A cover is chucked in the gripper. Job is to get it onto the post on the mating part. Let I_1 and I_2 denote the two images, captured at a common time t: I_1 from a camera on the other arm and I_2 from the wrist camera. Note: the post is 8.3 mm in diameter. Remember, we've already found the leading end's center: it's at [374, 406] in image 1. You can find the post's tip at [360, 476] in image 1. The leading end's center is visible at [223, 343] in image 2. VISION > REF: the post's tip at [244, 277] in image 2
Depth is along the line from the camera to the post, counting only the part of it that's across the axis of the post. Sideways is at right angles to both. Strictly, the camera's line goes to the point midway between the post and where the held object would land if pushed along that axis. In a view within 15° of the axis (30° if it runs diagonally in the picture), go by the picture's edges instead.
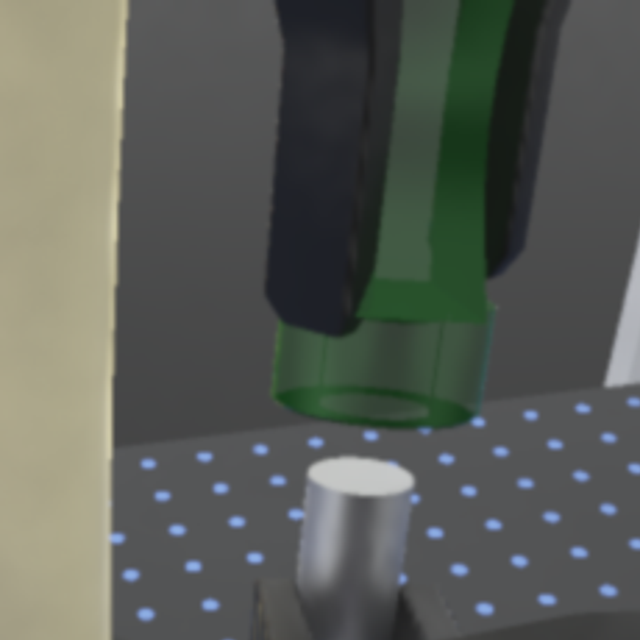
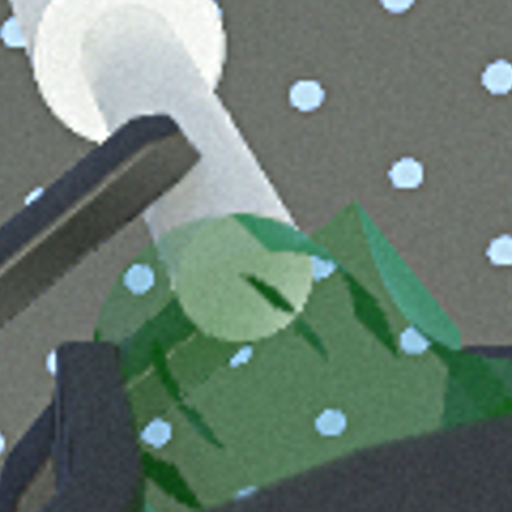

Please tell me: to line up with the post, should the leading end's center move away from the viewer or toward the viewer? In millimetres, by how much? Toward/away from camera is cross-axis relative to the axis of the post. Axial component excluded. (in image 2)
0 mm
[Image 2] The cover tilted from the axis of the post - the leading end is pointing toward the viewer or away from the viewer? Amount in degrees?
0°
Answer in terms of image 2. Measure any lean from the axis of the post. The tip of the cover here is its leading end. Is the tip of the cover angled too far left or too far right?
Too far left
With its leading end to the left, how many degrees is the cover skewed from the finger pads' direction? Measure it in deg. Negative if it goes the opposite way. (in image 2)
7
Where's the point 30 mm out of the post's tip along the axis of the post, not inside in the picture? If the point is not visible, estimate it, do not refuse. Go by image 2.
[348, 478]
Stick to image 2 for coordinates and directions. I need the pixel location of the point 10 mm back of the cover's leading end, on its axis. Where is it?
[269, 399]
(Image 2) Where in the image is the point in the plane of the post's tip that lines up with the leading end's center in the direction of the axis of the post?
[206, 304]
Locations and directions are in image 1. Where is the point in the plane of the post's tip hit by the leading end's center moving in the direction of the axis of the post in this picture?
[363, 488]
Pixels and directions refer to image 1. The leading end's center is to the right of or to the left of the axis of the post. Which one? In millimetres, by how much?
0 mm
